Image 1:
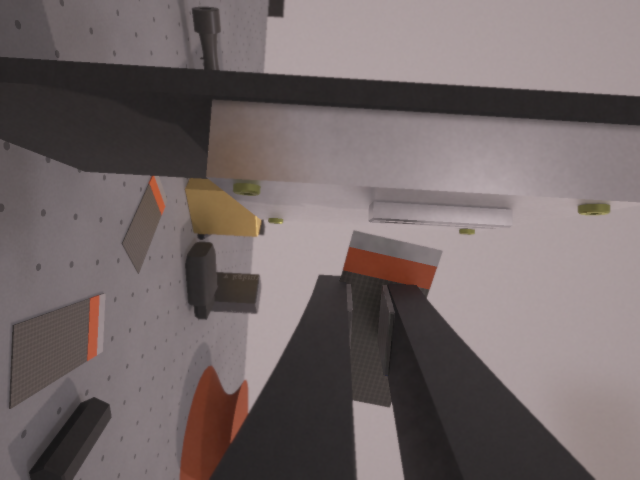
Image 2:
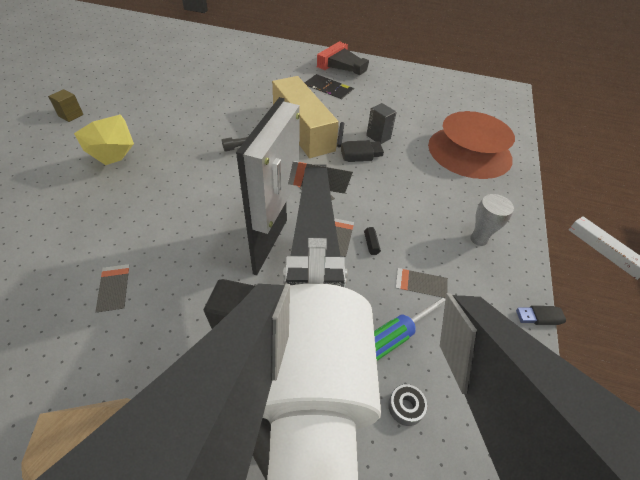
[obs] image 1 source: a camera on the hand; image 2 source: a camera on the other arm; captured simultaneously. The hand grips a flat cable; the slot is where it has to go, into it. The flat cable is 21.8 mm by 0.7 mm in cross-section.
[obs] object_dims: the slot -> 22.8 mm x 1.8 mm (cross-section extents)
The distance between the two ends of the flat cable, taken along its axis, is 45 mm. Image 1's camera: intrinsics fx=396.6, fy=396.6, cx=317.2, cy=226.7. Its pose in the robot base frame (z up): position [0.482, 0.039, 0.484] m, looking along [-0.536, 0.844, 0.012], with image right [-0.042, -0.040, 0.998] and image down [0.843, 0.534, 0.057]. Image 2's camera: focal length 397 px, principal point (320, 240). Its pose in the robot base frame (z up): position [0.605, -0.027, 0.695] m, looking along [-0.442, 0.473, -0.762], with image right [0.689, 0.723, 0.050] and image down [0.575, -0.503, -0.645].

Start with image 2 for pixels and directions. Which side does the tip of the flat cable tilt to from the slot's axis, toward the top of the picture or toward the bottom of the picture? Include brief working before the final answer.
Tip at (290, 172)
30 mm back along its center line: (330, 179)
If it were straight, that would be at (329, 183)
The difference has a component of 3.7 px toward the top of the picture
At about 1.38 px/mm, that's 3.7 / 1.38 = 2.7 mm
Its tail end leans asin(2.7 / 30) = 5° that way, so its tip points toward the bottom of the picture
Answer: Down
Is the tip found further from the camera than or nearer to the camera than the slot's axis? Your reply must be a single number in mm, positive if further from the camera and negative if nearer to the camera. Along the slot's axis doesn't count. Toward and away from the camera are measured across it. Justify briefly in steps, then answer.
Image 2: tip at (290, 172), slot at (279, 177)
Image 1: tip at (398, 240), slot at (437, 225)
Let g be the gap along the axis, d the offset away from image 2's camera, and s the offset downward in image 2
s ≈ -5.1 mm
In image 2 it looks 6.6 mm out along the axis: 0.95 g + 0.3 d = 6.6
In image 1 it looks -8.7 mm across the axis (right is positive): -0.87 d - 0.49 s = -8.7
Solving: g = 2.9 mm, d = 12.9 mm
Answer: +12.9
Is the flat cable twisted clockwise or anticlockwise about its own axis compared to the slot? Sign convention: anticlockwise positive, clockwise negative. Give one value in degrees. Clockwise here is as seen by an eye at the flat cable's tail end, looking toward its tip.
-3
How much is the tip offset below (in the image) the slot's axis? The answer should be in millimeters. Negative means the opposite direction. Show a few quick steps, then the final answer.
Tip at (290, 172), slot at (279, 177)
Gap along the axis ≈ 2.8 mm
Pushed straight in, it lands at (286, 171)
Its miss has a component of 7.2 px toward the top of the picture
Scale that way ≈ 1.41 px/mm
Offset = 7.2 / 1.41 = 5.1 mm
Answer: -5.1
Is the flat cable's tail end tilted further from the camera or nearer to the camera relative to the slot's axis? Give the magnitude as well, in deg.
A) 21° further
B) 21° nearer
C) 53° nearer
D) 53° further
A
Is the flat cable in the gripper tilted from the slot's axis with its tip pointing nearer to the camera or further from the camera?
Nearer
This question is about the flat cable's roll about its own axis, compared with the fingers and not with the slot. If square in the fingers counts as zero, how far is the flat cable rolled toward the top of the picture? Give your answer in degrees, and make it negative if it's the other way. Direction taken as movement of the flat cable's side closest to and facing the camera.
+4
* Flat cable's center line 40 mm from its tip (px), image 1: (354, 384)
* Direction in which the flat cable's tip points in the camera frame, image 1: [0.23, -0.94, -0.24]
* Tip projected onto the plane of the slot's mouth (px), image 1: (398, 228)
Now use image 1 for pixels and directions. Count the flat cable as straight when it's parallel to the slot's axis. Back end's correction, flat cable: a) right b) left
a
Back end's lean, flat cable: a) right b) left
b
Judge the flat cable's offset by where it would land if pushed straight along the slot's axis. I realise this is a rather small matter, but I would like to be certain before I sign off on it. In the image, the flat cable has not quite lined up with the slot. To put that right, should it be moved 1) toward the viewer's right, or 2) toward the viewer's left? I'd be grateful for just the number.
1
